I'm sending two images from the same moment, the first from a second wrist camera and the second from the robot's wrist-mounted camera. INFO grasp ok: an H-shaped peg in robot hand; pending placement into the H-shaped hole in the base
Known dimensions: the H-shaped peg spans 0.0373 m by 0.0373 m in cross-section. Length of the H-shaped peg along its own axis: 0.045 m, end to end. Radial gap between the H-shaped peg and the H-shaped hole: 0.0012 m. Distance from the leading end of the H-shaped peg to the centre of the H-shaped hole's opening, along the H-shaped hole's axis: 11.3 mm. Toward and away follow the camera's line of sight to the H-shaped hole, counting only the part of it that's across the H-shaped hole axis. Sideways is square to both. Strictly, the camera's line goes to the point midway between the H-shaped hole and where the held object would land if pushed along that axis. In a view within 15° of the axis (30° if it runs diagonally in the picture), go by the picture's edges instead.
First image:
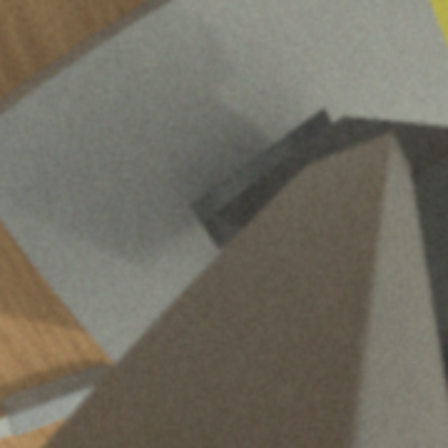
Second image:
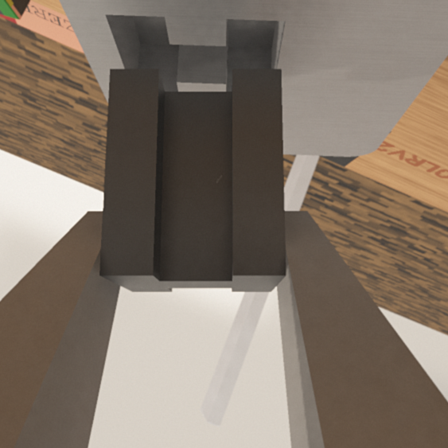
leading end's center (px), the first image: (319, 230)
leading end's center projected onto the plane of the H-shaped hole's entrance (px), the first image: (296, 219)
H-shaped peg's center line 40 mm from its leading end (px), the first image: (427, 271)
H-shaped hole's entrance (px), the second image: (199, 65)
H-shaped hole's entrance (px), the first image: (297, 221)
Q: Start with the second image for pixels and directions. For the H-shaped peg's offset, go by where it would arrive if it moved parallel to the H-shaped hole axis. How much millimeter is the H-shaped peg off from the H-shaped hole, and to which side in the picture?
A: 0.7 mm to the right
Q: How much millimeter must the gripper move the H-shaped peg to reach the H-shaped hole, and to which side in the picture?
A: 0.7 mm to the left
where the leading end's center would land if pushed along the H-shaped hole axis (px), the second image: (202, 65)
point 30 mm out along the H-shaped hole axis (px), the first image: (365, 253)
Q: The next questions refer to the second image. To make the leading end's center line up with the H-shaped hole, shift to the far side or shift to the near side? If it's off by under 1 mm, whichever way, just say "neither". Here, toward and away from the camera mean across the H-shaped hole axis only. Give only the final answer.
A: neither
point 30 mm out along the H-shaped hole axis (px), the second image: (193, 176)
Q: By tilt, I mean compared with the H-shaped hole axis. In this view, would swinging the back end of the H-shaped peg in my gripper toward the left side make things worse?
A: No
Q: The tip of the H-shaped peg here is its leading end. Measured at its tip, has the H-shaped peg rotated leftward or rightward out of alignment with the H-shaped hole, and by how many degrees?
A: Leftward, 2°
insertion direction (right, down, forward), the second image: [0.04, -0.97, 0.22]
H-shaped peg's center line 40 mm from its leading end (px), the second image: (198, 263)
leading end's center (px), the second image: (200, 106)
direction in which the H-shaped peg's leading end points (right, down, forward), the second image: [0.00, -0.98, 0.21]
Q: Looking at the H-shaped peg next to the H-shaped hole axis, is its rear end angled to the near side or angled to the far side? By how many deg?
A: far side, 1°
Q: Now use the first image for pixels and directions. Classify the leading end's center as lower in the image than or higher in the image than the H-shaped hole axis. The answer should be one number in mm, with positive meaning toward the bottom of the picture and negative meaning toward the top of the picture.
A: -0.3
